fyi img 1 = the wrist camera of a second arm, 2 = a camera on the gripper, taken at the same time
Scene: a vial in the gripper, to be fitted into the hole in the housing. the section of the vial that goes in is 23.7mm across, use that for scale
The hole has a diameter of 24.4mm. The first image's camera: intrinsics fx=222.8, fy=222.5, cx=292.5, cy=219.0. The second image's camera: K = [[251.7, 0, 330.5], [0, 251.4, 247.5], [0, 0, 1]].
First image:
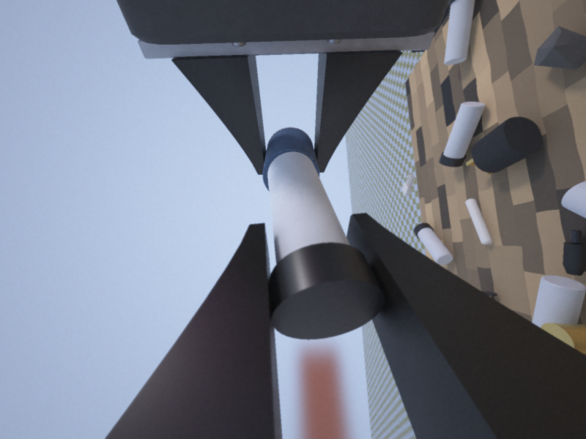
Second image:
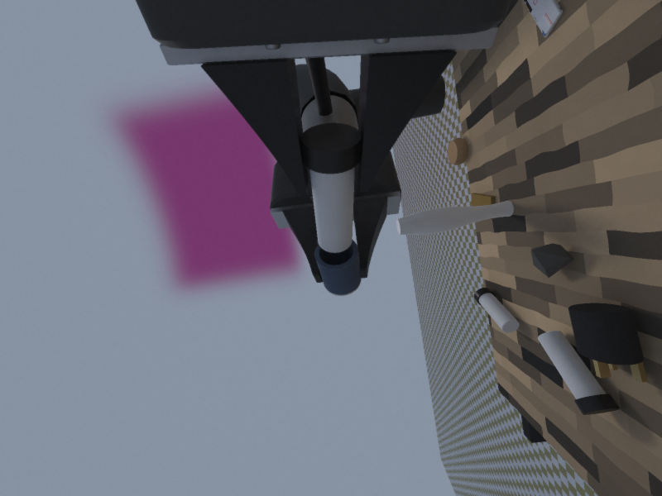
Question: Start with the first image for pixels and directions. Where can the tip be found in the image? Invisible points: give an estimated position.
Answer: (291, 173)
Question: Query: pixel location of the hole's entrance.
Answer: (291, 177)
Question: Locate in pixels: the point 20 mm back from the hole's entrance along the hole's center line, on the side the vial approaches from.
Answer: (291, 198)
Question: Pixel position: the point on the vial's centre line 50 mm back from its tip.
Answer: (310, 246)
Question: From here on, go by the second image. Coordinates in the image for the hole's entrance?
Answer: (336, 251)
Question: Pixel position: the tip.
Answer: (335, 240)
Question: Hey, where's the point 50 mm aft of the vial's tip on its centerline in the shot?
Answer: (332, 178)
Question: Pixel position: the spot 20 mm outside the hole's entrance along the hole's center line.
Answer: (332, 231)
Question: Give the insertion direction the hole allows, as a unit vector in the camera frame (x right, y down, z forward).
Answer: [0.15, 0.64, 0.75]
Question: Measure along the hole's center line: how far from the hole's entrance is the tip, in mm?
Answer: 5.5 mm
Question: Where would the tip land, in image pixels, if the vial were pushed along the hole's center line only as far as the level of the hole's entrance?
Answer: (336, 245)
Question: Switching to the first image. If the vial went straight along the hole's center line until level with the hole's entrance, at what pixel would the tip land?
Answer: (291, 168)
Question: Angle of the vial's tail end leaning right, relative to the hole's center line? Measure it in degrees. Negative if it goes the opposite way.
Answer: 6.3
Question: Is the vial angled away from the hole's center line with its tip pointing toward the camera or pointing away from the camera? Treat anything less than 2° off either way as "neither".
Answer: neither
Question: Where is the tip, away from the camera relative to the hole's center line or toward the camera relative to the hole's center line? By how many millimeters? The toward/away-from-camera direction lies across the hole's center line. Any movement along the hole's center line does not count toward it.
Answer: Toward, 5.1 mm
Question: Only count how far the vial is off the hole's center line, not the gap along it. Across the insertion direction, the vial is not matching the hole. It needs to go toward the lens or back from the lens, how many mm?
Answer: Back from the lens, 5.1 mm.
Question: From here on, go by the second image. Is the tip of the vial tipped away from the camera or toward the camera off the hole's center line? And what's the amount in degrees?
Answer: Away, 1.2°
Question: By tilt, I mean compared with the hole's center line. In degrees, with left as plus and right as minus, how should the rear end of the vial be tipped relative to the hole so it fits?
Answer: +6.2°
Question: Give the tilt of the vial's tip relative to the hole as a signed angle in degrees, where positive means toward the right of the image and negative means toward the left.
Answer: -6.2°
